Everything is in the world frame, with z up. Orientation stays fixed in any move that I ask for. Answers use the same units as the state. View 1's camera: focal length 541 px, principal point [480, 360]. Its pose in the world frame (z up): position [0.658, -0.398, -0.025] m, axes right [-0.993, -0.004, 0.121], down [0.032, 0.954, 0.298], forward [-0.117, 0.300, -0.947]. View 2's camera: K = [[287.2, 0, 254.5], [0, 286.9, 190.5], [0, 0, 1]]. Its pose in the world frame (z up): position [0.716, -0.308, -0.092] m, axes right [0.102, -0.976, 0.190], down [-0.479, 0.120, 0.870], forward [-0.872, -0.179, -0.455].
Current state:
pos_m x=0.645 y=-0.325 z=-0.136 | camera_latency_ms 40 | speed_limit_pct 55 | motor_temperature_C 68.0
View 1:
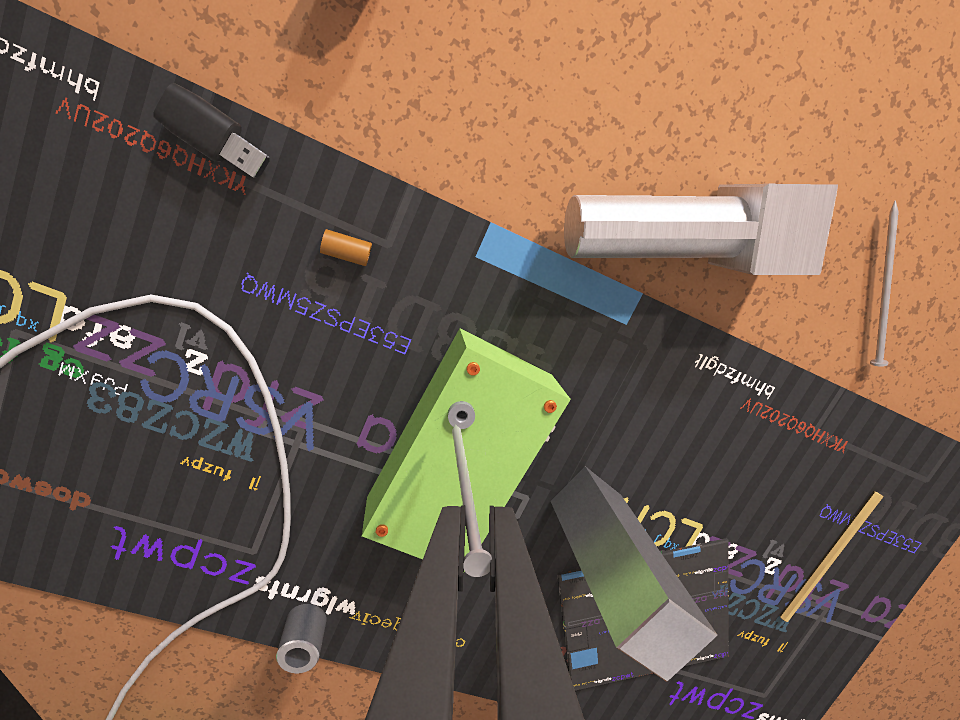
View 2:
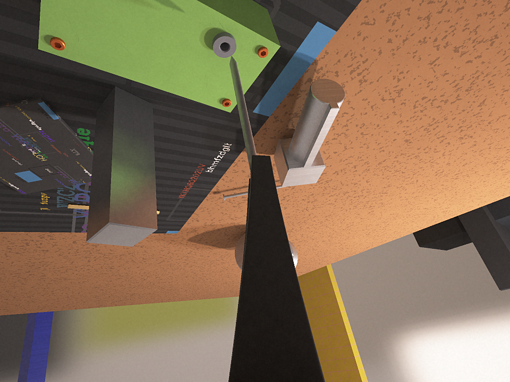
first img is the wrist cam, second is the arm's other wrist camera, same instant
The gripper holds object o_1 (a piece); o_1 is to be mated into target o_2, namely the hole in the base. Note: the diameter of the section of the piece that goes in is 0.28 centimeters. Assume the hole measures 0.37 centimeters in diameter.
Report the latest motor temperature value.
68.0 C
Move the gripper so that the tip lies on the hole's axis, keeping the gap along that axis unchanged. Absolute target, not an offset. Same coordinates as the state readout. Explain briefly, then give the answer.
Now at x=0.645 y=-0.325 z=-0.136
Move by x=-0.003 y=0.001 z=0.000
x: 0.645 - 0.003 = 0.642
y: -0.325 + 0.001 = -0.324
z: -0.136 + 0.000 = -0.136
=> x=0.642 y=-0.324 z=-0.136
